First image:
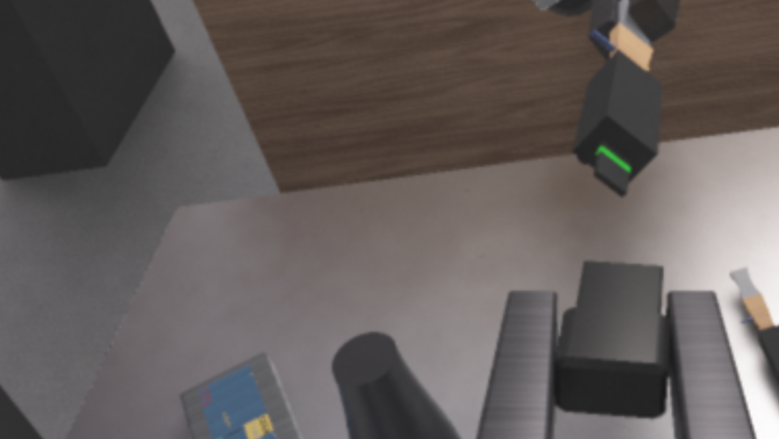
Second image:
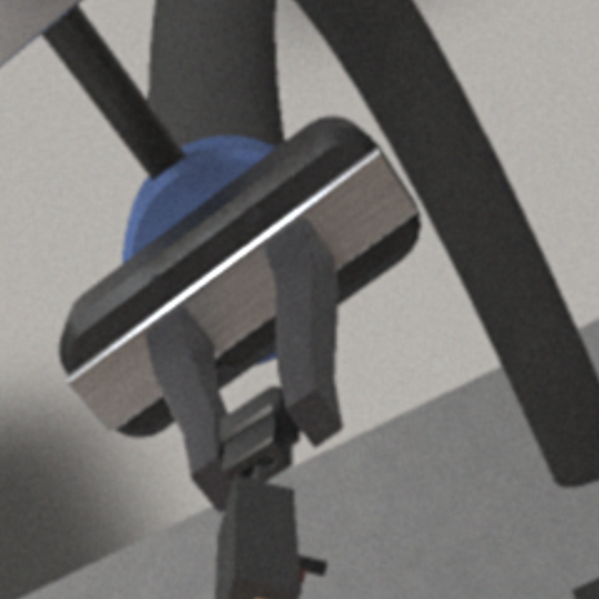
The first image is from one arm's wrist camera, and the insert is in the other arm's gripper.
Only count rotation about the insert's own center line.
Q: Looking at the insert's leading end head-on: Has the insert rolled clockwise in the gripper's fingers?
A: No
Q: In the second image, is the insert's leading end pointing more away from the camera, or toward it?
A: Away
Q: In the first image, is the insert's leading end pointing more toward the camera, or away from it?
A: Toward
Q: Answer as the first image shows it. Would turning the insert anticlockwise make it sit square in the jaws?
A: No
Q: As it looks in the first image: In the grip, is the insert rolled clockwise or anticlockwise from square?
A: Anticlockwise
